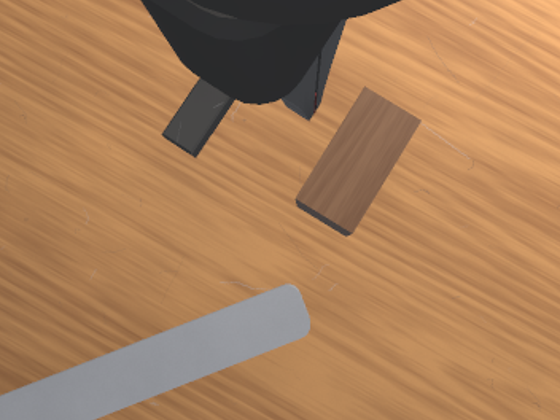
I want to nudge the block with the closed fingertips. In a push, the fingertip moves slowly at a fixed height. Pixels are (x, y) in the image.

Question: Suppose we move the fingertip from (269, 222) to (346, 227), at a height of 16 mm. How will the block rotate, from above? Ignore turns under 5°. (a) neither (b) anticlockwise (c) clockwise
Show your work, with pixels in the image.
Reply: In the image, it goes mostly right.
The center of mass is at (354, 167).
The push's line passes below the center of mass.
Pushing right, below the center of mass, turns it counterclockwise.
Answer: b
